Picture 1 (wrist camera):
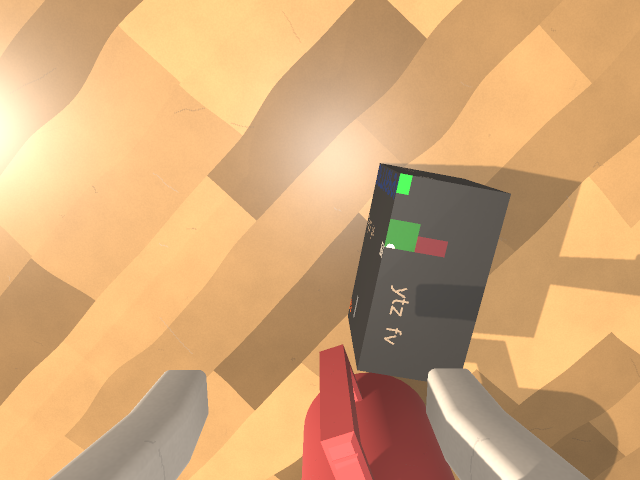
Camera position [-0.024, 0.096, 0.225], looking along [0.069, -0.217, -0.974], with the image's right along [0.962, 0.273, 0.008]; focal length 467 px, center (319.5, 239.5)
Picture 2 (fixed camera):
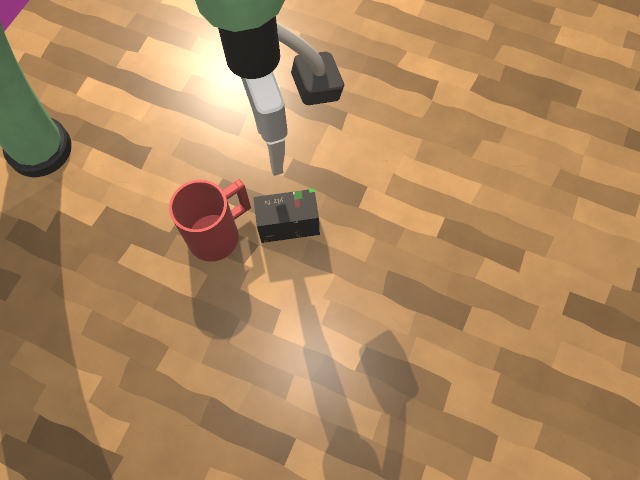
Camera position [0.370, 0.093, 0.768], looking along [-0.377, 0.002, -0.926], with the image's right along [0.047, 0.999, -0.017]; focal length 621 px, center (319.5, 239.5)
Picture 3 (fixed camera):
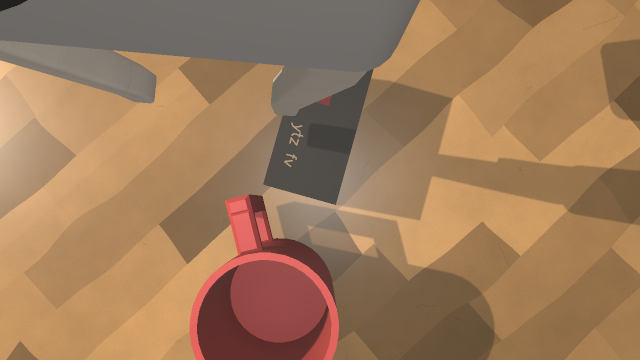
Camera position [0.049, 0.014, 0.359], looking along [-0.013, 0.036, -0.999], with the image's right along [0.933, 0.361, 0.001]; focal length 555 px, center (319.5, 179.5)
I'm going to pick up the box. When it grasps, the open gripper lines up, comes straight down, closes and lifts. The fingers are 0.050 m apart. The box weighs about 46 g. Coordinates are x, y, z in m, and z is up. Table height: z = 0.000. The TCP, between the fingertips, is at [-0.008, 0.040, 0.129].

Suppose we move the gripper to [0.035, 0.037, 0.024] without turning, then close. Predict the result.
It's held firmly, and lifts cleanly.
